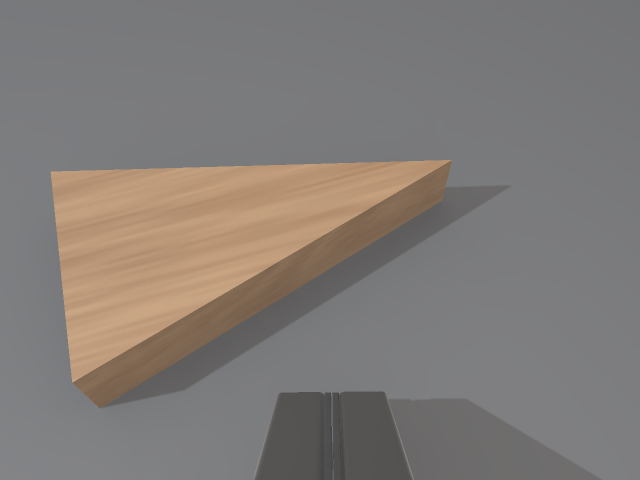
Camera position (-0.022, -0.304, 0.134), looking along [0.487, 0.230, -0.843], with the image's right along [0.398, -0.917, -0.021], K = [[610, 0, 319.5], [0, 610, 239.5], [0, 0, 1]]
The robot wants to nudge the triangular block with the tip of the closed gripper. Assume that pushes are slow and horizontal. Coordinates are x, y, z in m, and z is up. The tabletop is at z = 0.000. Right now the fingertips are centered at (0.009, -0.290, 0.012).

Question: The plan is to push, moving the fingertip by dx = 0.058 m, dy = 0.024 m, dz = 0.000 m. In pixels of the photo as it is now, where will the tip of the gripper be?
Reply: (335, 177)

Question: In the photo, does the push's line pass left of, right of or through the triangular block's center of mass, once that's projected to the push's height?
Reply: Right of it

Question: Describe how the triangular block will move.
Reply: It slides, and turns counterclockwise by about 30° (seen from above).
